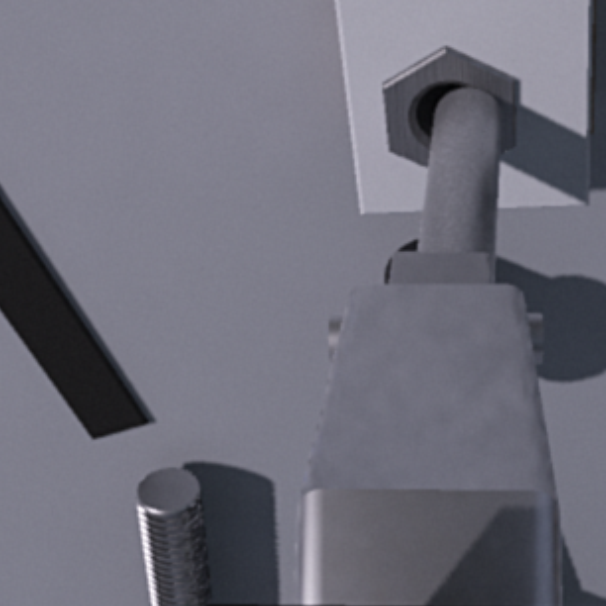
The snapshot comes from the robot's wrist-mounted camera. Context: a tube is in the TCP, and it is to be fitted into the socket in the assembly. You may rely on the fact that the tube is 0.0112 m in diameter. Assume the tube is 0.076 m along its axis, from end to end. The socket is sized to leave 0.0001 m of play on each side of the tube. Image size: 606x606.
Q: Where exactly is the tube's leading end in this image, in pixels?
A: [468, 118]

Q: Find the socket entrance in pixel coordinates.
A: [449, 117]

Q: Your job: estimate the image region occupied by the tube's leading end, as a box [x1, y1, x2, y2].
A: [434, 88, 502, 146]

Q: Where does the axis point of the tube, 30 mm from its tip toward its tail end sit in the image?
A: [459, 221]

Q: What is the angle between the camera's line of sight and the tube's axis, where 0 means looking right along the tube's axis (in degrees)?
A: 30°

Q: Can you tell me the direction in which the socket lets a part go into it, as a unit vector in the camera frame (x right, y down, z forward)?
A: [0.04, -0.64, 0.77]

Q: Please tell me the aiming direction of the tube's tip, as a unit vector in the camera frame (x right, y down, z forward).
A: [0.08, -0.63, 0.77]

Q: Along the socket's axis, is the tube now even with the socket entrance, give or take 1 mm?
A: Yes

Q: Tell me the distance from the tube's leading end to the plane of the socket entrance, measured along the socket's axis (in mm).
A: 0 mm

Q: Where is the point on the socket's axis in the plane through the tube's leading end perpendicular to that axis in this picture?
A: [449, 119]

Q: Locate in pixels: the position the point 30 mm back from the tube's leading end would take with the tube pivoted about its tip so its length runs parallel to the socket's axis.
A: [467, 221]

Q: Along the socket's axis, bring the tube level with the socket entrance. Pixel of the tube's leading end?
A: [468, 116]

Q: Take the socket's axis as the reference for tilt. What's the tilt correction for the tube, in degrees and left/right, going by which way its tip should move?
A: 2° left
